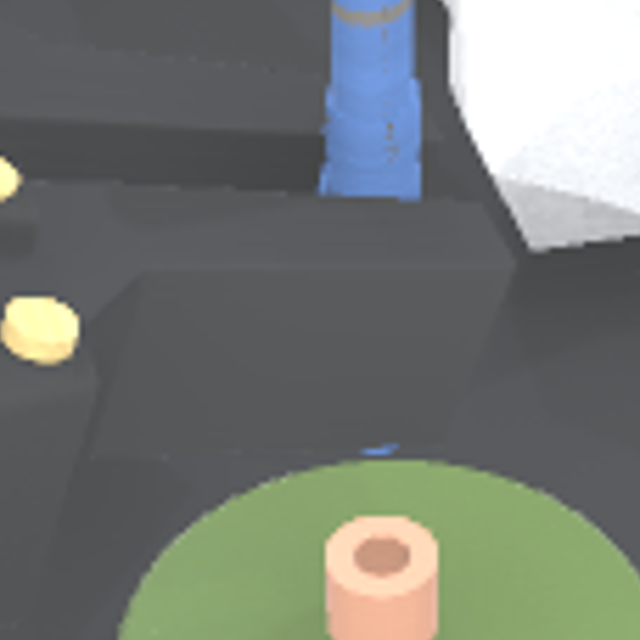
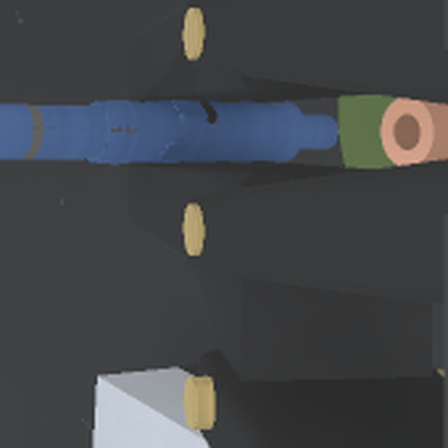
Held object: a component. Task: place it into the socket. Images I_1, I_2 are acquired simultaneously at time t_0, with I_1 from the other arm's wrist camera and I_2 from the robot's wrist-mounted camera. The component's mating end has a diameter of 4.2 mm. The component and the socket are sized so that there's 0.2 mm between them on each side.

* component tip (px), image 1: (377, 436)
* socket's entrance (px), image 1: (381, 555)
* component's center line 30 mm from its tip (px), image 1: (373, 129)
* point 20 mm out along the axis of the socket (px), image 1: (378, 371)
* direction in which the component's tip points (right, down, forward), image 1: [0.00, 0.73, 0.68]
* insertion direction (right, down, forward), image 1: [0.00, 0.73, 0.68]
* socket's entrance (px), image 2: (406, 132)
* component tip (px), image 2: (327, 132)
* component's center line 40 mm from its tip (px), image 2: (40, 132)
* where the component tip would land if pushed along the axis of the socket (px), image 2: (407, 131)
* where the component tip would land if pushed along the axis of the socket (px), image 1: (379, 556)
